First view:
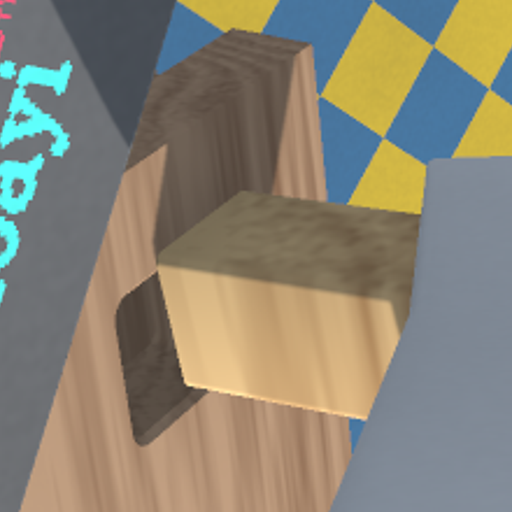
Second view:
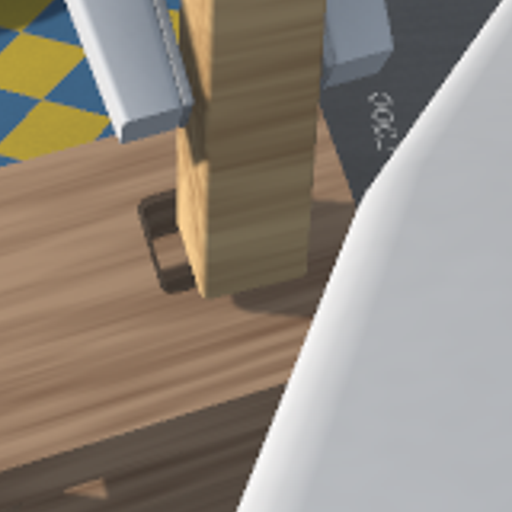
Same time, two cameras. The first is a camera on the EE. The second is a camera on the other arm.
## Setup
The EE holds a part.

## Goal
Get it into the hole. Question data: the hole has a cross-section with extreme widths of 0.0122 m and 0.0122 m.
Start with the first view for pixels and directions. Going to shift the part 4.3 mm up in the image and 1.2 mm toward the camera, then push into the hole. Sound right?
No. That move goes the wrong way. Tilt the part's rear end 4 deg down in the image and 4 deg away from the camera, pivoting on its tip. Shift the part 4.3 mm down in the image and 1.2 mm toward the camera. Then push it straight in.
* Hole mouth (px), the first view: [179, 336]
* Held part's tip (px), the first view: [211, 286]
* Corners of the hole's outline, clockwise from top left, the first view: [118, 307], [217, 230], [234, 362], [140, 444]
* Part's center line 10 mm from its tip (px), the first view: [318, 303]
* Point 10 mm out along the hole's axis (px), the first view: [288, 366]
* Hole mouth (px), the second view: [209, 231]
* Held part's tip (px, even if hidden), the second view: [241, 247]
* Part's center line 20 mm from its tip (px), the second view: [246, 139]
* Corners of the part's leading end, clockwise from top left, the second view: [181, 220], [276, 198], [302, 275], [205, 298]
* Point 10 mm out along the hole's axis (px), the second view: [201, 181]
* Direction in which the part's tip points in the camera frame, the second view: [-0.18, 0.67, 0.72]
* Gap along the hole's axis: 0.7 mm
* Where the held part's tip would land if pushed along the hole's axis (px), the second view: [242, 251]
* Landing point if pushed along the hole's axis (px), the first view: [203, 284]
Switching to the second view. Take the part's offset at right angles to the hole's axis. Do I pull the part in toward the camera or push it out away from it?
Push it out away from the camera, 3.2 mm.
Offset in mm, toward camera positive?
3.2 mm
